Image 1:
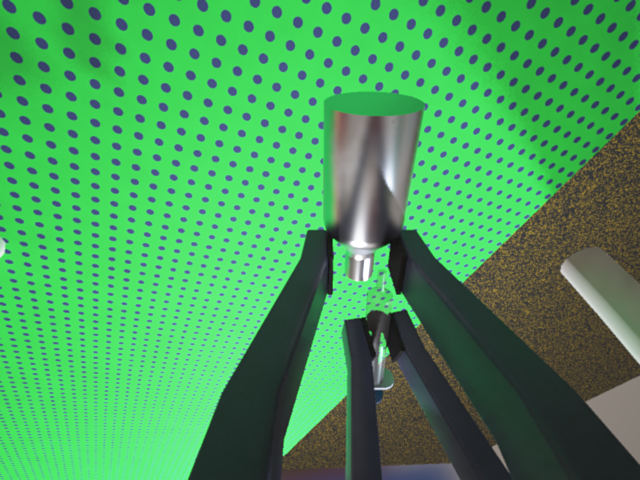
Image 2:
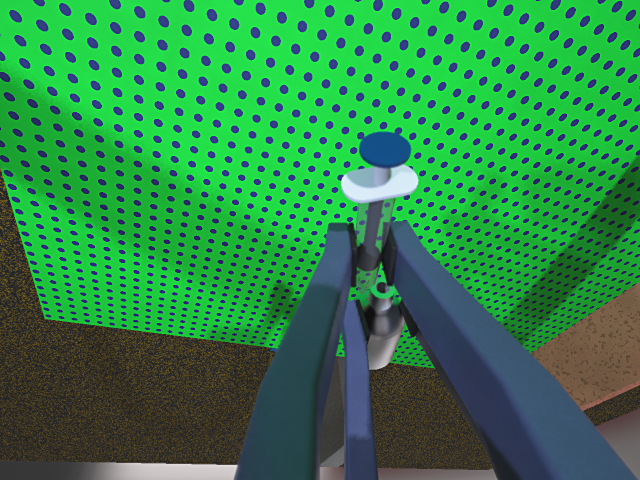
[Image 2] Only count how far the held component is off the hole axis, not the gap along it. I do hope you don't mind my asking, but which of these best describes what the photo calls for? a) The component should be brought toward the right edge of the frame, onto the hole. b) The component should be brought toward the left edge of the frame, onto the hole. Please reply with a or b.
a
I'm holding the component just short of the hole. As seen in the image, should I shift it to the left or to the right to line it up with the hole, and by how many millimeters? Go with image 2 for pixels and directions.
To the right, 11.4 mm
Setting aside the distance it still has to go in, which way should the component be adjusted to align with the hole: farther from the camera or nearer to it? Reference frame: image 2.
Farther
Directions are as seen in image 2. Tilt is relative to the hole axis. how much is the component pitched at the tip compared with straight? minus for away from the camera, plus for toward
-5.2°
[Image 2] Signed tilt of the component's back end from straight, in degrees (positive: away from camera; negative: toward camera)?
-5.2°
